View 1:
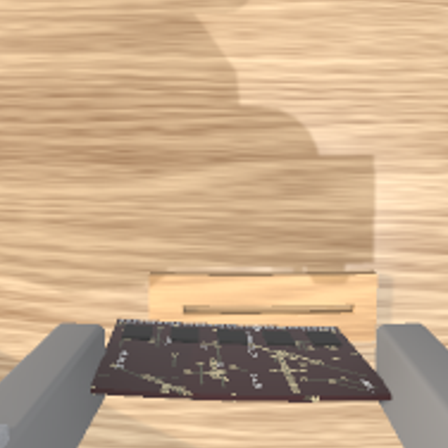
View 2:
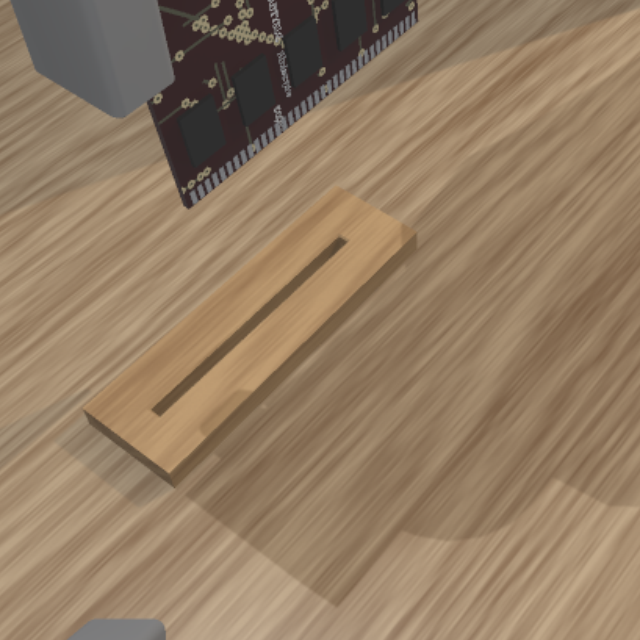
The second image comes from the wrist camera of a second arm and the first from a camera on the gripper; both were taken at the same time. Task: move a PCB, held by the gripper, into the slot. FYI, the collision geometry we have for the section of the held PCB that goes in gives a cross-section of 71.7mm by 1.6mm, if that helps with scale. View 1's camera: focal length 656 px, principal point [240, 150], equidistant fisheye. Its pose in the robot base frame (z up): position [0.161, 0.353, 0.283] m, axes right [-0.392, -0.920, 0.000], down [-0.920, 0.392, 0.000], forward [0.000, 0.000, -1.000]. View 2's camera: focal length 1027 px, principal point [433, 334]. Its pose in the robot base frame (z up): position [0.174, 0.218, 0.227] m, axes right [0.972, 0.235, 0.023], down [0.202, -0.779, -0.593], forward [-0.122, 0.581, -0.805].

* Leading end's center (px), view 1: [228, 326]
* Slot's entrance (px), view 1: [268, 310]
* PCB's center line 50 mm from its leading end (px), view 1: [241, 378]
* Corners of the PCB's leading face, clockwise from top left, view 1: [122, 318], [332, 326], [332, 331], [122, 323]
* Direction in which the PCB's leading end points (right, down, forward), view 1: [-0.08, 0.00, 1.00]
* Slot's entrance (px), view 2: [255, 319]
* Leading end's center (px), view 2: [308, 108]
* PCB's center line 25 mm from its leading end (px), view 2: [292, 16]
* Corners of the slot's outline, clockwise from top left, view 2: [150, 408], [338, 235], [347, 240], [159, 415]
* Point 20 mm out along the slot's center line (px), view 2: [245, 271]
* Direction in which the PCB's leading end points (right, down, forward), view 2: [0.03, 0.54, 0.84]
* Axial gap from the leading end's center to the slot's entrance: 68.2 mm
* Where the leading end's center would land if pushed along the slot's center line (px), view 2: [327, 302]
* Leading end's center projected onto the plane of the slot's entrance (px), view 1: [231, 284]
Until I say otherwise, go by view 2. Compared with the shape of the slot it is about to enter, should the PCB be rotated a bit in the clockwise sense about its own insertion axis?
No
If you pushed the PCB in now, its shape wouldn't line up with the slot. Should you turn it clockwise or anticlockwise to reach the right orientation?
Turn it anticlockwise.
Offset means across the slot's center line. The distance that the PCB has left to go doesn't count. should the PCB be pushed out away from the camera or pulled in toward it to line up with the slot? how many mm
pulled in toward the camera, 2.1 mm
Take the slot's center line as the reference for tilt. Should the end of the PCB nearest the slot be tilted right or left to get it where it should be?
left
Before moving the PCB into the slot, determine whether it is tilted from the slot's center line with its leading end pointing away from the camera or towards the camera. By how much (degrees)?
Away, 3 degrees
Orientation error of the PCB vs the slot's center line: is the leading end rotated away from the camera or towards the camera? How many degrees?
Away, 3 degrees
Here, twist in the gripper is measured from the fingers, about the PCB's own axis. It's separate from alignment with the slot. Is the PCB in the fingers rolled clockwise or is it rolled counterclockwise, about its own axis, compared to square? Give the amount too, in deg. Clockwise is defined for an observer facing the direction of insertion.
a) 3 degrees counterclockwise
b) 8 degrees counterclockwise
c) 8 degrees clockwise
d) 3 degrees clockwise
d
